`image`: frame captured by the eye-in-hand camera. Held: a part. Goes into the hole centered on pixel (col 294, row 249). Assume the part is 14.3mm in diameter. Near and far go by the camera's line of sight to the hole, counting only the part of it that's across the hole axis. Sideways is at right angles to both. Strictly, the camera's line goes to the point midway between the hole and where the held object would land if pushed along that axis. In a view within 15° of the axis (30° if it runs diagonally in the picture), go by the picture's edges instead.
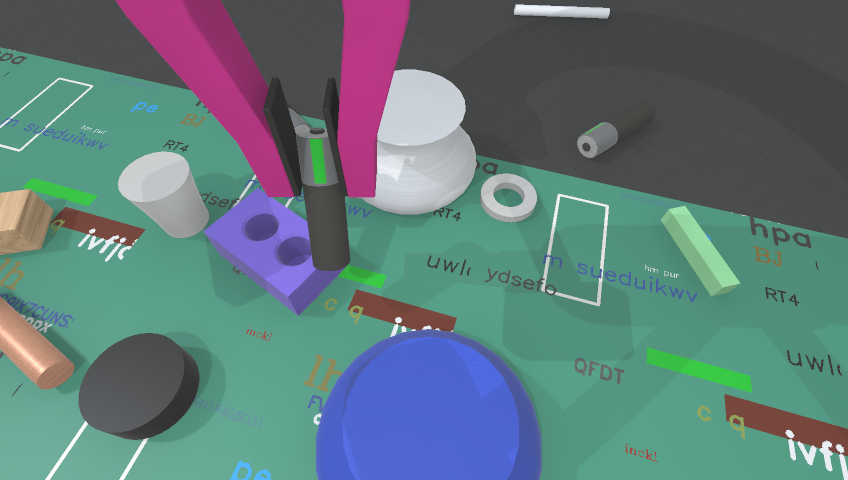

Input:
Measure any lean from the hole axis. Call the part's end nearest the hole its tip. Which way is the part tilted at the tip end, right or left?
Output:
Left

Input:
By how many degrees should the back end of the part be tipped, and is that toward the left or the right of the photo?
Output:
11°, toward the left.

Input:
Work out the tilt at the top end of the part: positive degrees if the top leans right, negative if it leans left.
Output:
+11°

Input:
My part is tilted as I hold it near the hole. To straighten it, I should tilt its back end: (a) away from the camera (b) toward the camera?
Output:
b

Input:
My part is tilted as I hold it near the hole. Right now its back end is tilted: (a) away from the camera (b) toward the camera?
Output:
a

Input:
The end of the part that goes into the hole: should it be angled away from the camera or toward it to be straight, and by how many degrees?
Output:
Away from the camera, 28°

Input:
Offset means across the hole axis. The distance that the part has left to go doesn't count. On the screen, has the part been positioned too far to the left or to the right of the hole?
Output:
It has been positioned too far to the right.

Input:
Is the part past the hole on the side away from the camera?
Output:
No

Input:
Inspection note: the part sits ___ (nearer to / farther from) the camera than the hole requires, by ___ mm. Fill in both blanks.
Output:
Nearer to, 20.7 mm
